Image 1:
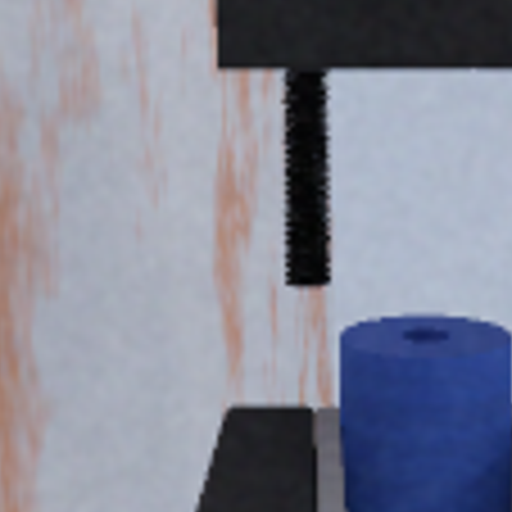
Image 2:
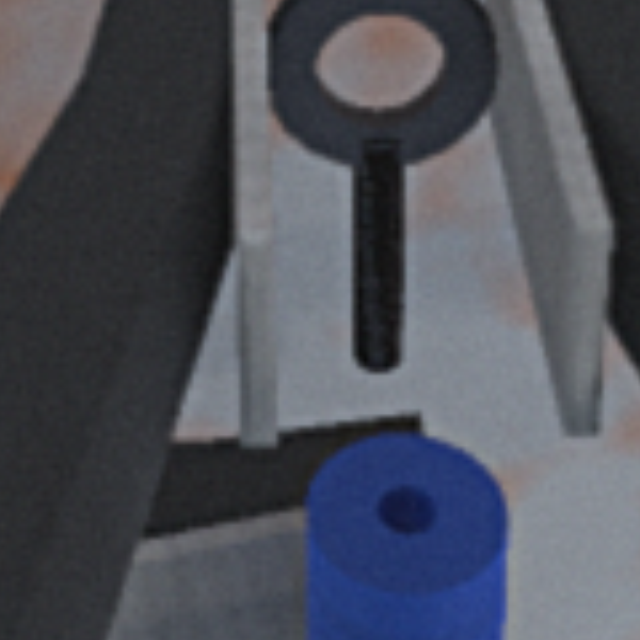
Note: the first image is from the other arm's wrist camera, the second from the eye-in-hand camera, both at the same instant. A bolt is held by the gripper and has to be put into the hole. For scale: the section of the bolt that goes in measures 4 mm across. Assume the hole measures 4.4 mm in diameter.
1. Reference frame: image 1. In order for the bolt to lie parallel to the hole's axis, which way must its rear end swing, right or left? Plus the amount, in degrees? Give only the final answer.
0°
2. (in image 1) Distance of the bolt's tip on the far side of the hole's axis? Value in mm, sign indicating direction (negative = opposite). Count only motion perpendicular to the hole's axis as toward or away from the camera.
-1.7
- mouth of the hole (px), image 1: (425, 335)
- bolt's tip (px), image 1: (307, 283)
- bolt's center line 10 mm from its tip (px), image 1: (306, 164)
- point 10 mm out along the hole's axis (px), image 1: (425, 218)
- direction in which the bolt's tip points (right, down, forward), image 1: [0.01, 0.99, 0.10]
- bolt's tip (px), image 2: (378, 357)
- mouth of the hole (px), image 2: (407, 510)
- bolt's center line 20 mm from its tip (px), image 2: (379, 134)
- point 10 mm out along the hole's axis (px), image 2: (408, 398)
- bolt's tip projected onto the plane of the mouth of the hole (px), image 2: (377, 408)
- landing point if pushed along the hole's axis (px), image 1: (308, 340)
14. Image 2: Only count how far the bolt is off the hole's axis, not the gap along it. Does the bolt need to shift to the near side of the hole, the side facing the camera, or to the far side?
near
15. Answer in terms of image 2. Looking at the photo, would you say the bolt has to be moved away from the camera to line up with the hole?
No
